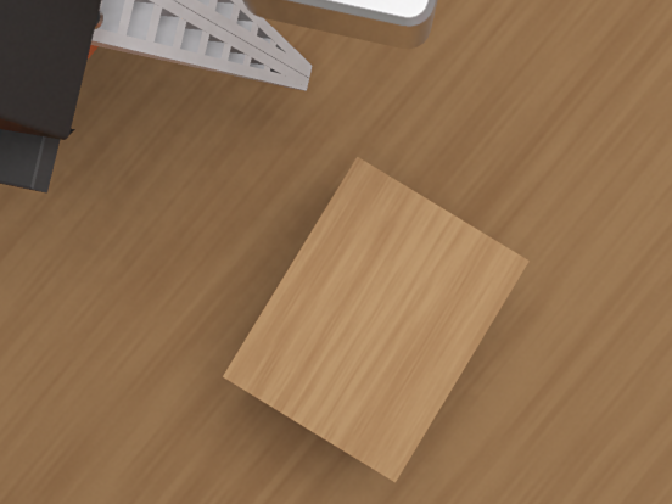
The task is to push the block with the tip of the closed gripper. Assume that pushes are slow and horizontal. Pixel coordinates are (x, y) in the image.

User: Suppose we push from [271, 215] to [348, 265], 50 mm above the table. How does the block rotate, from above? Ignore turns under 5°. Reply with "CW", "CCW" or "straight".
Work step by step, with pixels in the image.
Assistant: In the image, it goes mostly right.
The center of mass is at [375, 317].
The push's line passes above the center of mass.
Pushing right, above the center of mass, turns it clockwise.
Answer: CW
